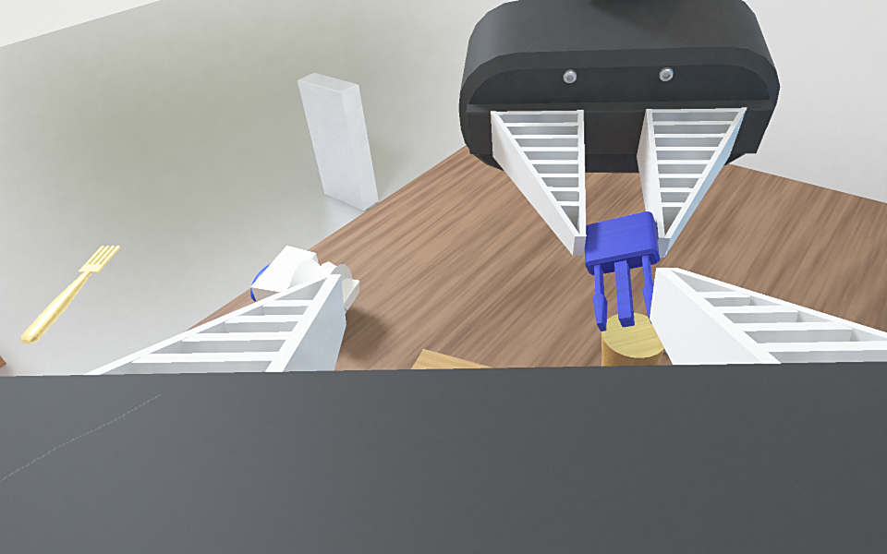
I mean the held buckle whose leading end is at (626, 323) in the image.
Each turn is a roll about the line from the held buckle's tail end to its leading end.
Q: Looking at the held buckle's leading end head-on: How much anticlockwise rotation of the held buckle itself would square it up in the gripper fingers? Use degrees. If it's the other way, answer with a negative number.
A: -21
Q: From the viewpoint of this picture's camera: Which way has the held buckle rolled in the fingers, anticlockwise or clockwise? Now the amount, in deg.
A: 21° anticlockwise
